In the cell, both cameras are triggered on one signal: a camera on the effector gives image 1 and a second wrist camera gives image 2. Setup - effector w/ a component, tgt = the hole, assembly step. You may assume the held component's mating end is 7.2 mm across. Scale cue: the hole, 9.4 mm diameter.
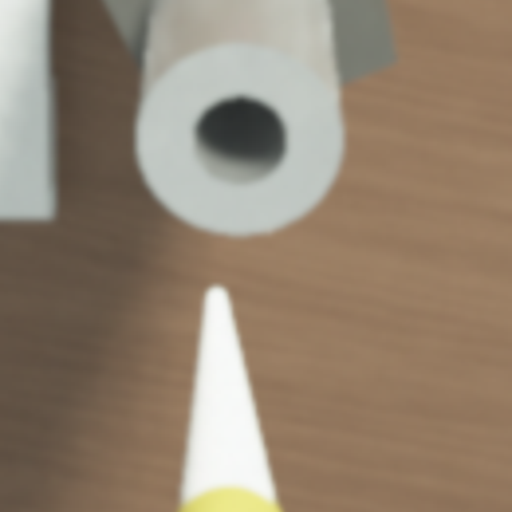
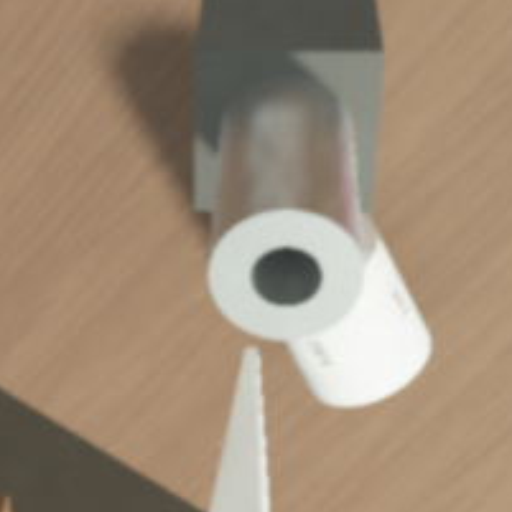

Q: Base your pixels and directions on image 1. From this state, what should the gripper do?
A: Swing the component's tail end 2° to the left, pivoting on its tip. Move the component 2.1 mm to the right and 5.6 mm toward the viewer. Then guide it straight in.
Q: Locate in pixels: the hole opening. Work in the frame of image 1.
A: (240, 140)
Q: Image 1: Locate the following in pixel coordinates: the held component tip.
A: (216, 297)
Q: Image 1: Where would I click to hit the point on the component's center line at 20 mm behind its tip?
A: (222, 413)
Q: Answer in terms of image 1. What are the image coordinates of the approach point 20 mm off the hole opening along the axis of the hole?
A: (240, 227)
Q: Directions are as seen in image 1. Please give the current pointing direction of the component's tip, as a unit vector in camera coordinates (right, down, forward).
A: [-0.05, -0.34, 0.94]
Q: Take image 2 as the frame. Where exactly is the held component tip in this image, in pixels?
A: (251, 352)
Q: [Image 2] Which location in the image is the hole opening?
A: (286, 277)
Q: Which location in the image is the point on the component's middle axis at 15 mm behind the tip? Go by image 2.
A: (244, 438)
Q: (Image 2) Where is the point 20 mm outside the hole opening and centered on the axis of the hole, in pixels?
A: (287, 369)
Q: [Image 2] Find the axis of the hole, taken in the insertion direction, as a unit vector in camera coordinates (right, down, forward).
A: [0.11, -0.53, 0.84]
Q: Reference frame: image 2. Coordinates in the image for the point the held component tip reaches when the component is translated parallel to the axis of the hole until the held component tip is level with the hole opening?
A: (254, 248)
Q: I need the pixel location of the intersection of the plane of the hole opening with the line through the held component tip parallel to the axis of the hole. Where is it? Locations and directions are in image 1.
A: (218, 193)
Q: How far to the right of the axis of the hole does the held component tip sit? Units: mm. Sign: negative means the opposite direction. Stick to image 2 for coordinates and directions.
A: -4.1
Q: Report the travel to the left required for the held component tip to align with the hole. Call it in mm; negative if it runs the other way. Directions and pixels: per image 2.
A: -4.1
